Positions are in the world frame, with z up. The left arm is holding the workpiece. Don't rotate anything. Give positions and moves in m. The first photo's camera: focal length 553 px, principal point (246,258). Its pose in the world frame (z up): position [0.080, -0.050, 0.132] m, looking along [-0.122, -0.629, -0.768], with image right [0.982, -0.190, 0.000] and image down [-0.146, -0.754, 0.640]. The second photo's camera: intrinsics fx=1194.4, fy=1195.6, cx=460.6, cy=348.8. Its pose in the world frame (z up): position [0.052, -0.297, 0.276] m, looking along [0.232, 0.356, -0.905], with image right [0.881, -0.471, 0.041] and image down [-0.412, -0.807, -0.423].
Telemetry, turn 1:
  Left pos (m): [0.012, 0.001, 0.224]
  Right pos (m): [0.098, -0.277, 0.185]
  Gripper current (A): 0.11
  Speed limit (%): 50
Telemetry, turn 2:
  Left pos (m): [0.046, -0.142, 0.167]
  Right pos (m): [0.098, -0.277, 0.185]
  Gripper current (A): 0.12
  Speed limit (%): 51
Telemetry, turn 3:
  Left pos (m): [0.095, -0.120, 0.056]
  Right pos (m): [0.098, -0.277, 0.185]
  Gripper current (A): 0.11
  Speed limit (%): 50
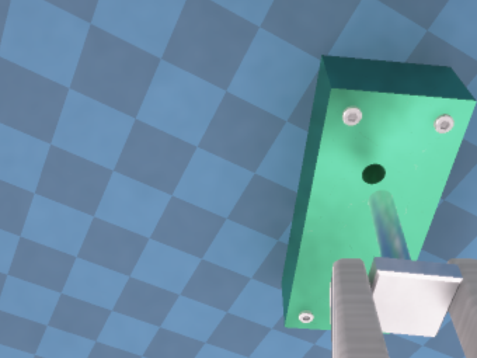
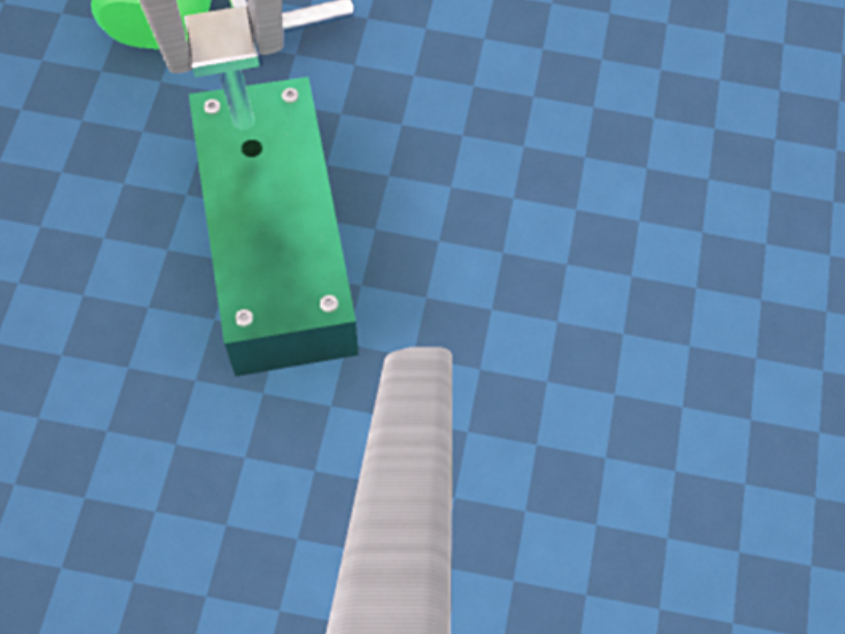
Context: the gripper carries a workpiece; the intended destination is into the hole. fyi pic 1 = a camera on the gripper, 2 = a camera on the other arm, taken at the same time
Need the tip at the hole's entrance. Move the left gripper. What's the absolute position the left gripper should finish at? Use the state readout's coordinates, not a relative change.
[0.095, -0.120, 0.045]
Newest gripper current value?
0.11 A
